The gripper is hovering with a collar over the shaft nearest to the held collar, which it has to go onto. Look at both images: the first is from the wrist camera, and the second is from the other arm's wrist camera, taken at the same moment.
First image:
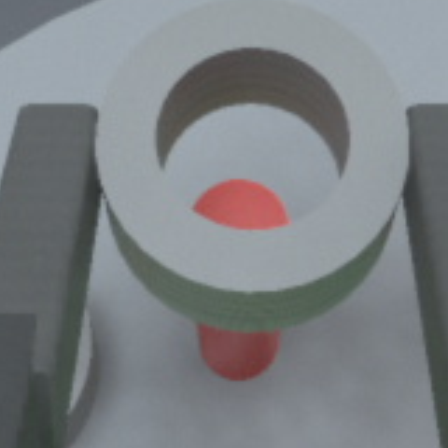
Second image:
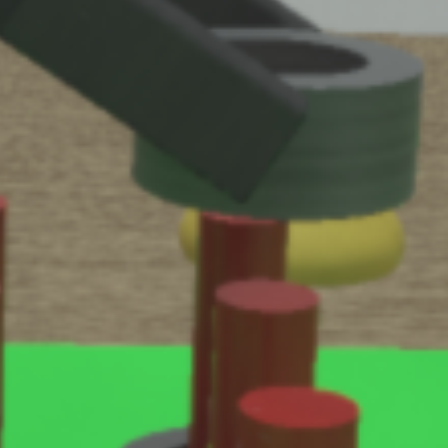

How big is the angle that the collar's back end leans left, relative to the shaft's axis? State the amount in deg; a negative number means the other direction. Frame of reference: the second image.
0
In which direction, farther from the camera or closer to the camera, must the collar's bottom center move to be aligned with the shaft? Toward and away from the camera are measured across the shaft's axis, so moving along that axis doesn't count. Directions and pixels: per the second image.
Farther
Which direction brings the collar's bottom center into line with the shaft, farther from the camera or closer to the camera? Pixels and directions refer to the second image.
Farther
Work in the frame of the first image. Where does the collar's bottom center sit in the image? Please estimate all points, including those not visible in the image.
[250, 186]
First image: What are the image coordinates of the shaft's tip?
[238, 227]
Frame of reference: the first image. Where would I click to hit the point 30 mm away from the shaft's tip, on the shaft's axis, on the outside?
[237, 135]
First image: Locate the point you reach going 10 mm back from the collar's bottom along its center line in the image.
[252, 154]
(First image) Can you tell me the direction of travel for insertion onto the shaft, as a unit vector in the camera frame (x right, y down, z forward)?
[-0.01, 0.54, 0.84]
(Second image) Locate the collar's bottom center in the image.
[273, 182]
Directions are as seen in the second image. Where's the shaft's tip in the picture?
[267, 295]
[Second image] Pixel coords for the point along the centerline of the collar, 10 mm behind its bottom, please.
[277, 101]
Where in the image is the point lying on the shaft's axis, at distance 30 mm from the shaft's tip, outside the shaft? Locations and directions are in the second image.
[281, 54]
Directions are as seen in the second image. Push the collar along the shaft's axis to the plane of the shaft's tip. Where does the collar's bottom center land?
[266, 298]
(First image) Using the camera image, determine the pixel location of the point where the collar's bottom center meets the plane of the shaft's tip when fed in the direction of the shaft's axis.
[250, 227]
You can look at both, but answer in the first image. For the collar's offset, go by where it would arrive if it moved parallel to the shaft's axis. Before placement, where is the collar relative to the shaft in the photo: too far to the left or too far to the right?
It's too far to the right.
